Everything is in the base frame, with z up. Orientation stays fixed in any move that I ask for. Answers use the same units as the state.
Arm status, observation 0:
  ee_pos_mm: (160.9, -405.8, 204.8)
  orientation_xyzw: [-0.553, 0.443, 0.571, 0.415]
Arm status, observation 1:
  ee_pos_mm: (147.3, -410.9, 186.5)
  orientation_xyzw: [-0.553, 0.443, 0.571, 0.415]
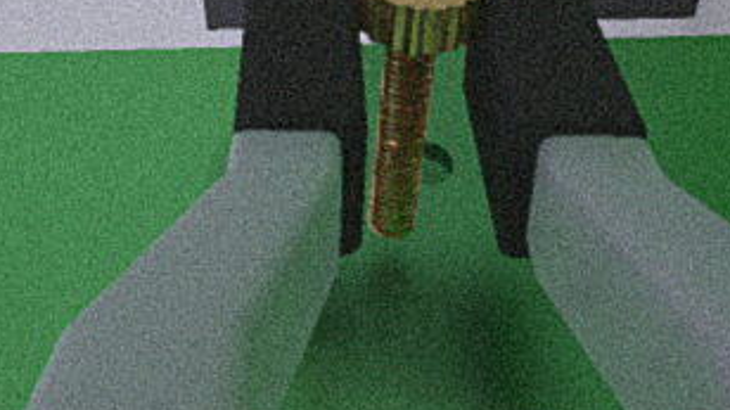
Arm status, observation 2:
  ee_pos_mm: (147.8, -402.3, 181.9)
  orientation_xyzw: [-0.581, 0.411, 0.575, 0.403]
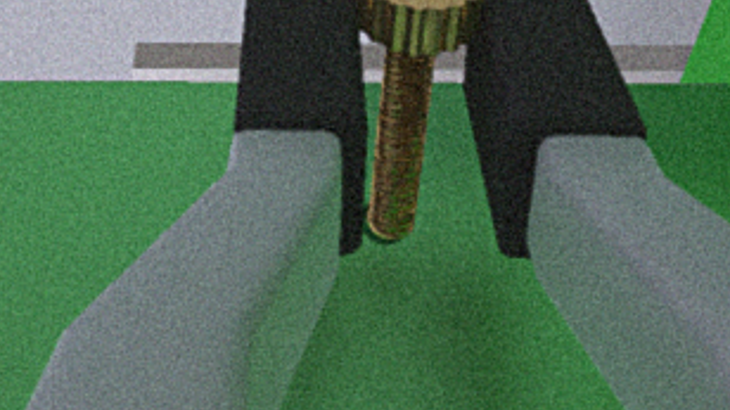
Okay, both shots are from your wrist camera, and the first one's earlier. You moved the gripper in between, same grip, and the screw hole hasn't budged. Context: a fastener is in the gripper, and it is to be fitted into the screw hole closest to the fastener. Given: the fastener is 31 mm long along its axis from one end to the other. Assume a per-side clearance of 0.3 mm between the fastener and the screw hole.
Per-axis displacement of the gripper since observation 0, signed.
(-13.1, 3.5, -22.9)
